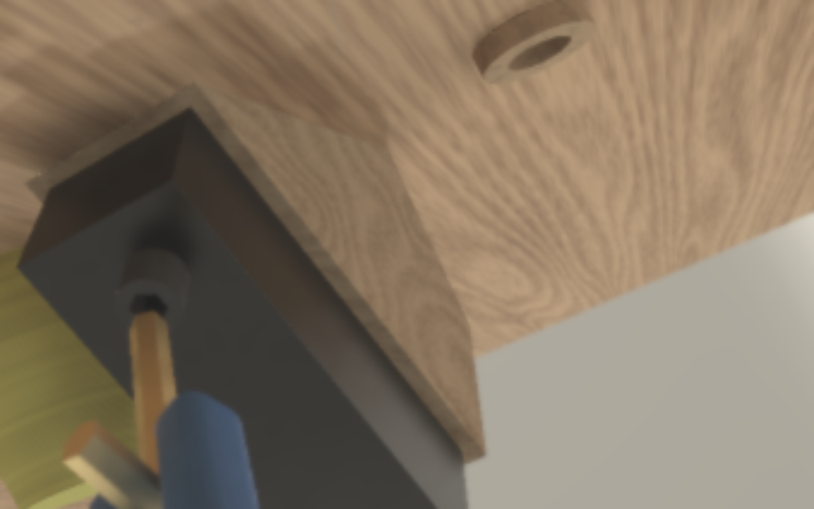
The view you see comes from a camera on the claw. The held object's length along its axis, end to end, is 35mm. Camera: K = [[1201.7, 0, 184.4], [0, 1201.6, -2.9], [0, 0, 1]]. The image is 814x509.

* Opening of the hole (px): (148, 308)
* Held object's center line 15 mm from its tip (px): (155, 402)
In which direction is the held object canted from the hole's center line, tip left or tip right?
Left
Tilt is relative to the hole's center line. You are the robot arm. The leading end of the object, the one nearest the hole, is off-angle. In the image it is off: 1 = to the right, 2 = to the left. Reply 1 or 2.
2
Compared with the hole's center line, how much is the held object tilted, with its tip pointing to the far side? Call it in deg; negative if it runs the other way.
+11
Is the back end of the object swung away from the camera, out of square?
No
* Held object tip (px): (148, 326)
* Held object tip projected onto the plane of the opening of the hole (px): (153, 301)
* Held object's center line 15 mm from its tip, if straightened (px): (125, 419)
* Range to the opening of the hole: 14.8 cm
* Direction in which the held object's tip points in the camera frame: [-0.08, -0.26, 0.96]
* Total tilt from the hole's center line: 15°
